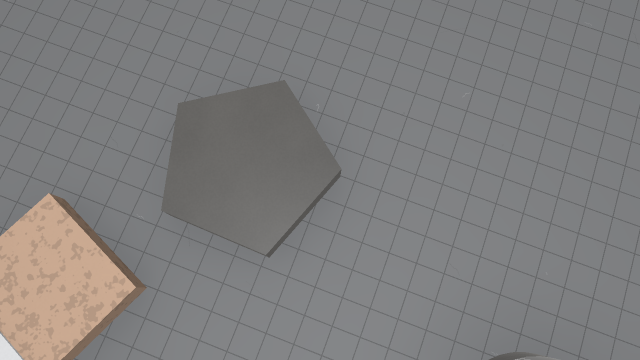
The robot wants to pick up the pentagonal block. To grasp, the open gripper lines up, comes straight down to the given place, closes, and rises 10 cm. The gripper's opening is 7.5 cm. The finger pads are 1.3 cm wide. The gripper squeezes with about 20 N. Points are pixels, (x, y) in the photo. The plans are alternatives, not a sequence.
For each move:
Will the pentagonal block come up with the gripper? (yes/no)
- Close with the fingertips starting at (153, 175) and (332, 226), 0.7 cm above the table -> yes
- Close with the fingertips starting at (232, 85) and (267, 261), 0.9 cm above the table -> yes
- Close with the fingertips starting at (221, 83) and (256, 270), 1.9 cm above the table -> no
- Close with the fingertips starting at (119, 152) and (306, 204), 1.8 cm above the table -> no
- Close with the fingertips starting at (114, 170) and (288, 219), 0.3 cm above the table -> no
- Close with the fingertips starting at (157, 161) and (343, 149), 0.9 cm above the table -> yes
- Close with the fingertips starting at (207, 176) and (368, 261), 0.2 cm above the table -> no
